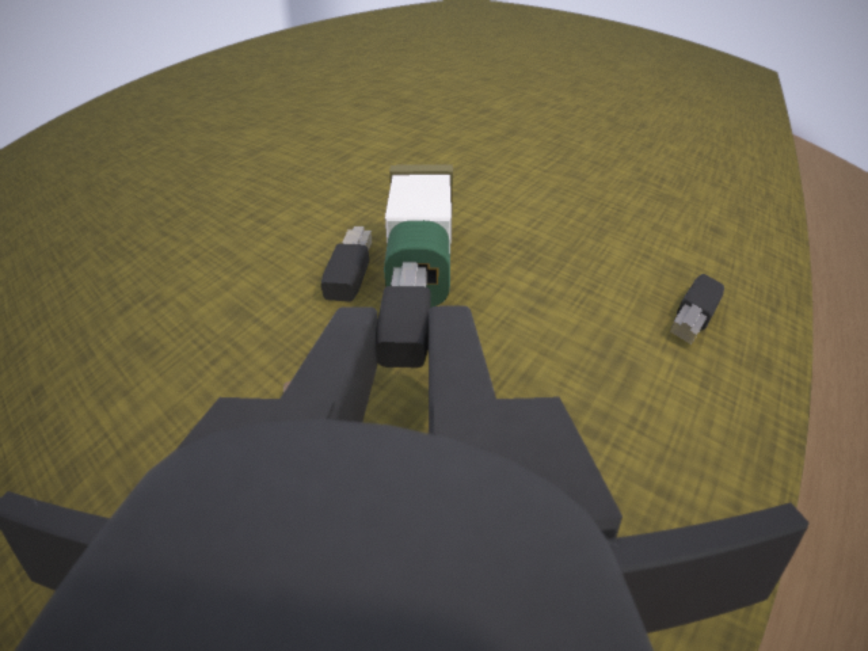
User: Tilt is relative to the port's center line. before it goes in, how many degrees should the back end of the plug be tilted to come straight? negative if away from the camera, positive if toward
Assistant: -6°

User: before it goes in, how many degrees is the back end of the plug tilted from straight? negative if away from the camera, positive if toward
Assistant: +6°

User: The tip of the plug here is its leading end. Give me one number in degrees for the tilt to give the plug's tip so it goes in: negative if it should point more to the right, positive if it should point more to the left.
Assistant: +2°

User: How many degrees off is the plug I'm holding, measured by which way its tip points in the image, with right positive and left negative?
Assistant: 2°

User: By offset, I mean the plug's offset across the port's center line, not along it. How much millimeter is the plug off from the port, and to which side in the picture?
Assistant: 4 mm to the left

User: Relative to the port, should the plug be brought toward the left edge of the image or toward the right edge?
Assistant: It should be brought toward the right edge.

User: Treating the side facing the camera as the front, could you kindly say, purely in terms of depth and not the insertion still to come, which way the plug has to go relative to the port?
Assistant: Toward the back

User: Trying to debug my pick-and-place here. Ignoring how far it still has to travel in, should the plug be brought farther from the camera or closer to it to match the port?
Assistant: Farther

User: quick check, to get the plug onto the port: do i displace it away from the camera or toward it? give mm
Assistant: away from the camera, 4 mm
